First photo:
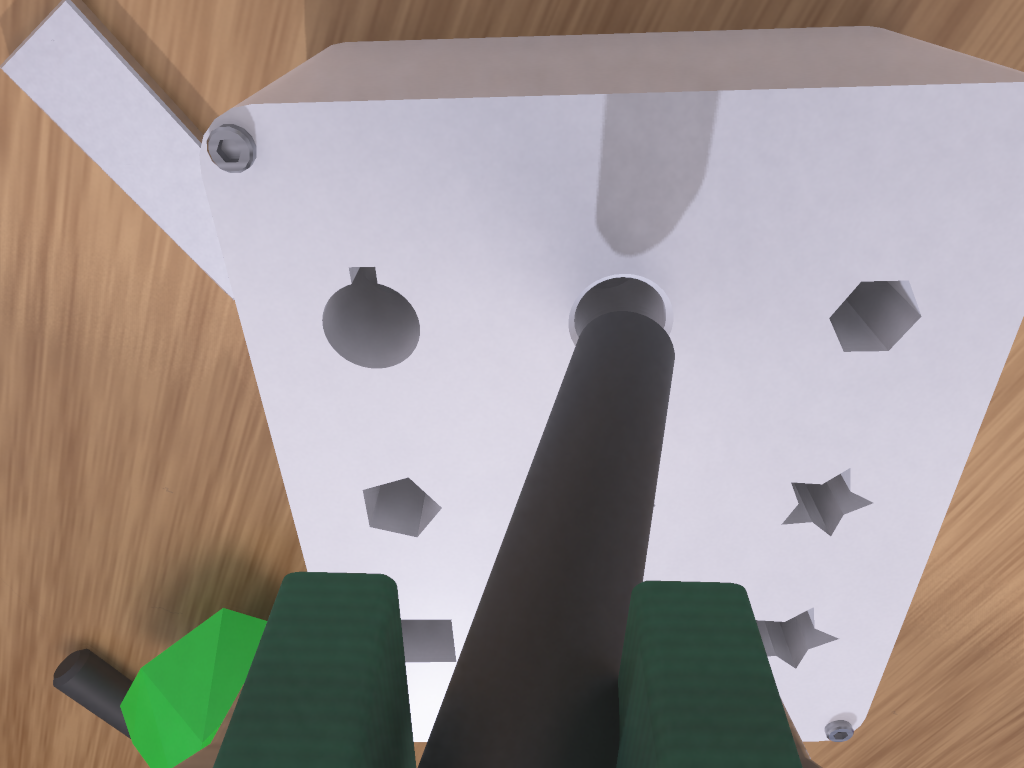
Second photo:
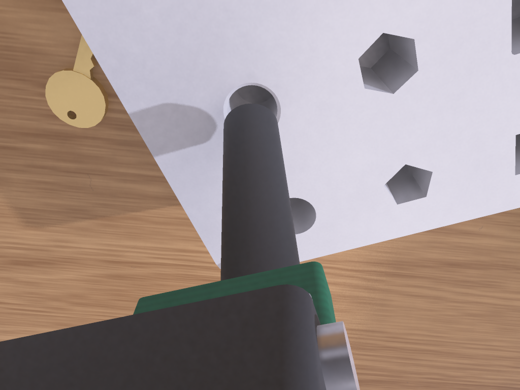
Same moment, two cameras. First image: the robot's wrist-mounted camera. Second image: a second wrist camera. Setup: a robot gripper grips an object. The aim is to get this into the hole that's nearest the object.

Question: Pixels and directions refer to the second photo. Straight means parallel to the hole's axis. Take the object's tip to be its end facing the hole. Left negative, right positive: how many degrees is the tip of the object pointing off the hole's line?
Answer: -6°
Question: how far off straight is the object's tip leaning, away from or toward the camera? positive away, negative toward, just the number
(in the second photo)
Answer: -12°
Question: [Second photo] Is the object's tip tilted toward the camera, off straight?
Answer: Yes.
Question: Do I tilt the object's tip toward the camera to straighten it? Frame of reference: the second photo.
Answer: No.
